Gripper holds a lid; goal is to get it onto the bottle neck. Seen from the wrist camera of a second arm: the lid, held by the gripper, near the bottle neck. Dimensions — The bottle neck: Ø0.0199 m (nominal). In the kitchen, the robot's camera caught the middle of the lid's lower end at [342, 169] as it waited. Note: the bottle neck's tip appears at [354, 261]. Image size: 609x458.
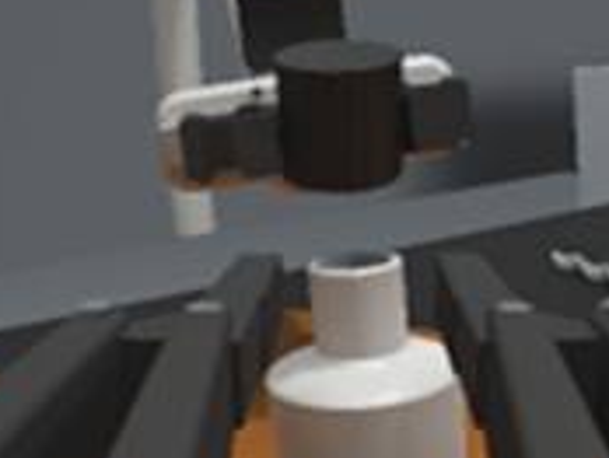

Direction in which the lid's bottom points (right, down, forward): [0.02, 0.90, 0.44]
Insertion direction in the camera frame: [0.08, 0.98, 0.18]
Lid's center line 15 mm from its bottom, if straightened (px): [336, 101]
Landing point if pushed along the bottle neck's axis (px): [349, 251]

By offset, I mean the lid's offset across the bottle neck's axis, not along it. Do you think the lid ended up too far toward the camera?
No

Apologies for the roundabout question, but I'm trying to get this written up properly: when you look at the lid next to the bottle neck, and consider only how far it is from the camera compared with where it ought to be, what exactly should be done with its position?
Move it closer to the camera

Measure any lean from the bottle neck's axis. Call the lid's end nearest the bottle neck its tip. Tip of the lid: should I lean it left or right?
Right.

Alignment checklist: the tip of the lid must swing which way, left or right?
right

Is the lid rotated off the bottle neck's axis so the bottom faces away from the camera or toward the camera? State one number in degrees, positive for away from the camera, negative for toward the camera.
+16

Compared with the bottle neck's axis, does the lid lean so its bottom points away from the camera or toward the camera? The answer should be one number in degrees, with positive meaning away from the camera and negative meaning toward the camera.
+16
